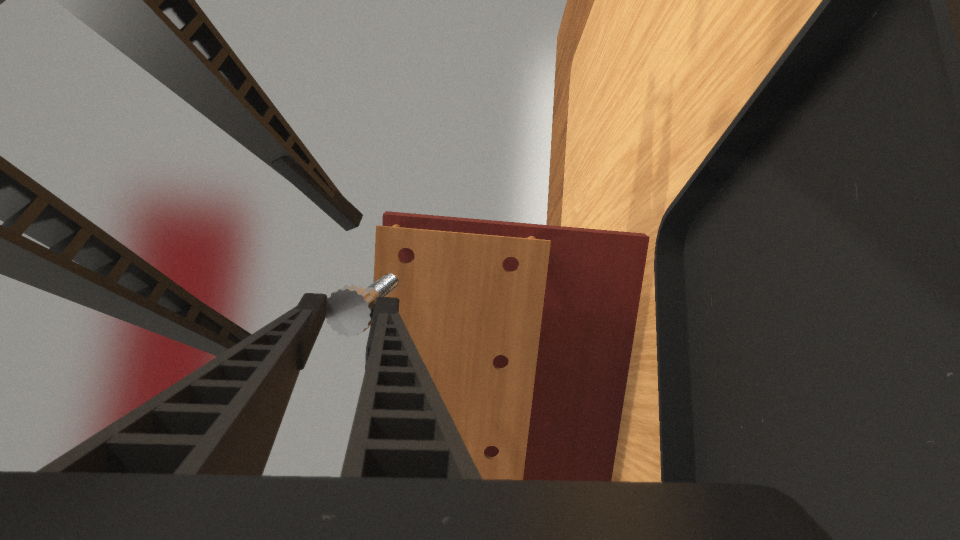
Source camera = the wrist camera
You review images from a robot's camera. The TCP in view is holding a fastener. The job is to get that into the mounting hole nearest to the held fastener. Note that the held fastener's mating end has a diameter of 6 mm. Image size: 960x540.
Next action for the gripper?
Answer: Tilt the fastener's back end 10 degrees right, pivoting on its leading end. Then guide it straight in.
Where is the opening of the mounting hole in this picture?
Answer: (406, 256)
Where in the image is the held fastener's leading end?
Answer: (390, 281)
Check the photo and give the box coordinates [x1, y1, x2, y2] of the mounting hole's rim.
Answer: [397, 247, 414, 264]
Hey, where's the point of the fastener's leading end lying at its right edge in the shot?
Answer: (398, 281)
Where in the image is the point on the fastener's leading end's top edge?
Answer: (390, 273)
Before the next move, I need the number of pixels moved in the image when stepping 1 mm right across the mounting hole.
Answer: 2.4
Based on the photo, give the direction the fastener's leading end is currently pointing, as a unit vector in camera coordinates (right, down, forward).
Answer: [0.17, -0.21, 0.96]
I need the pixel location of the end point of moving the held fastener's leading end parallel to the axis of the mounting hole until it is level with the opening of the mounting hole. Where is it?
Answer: (405, 255)
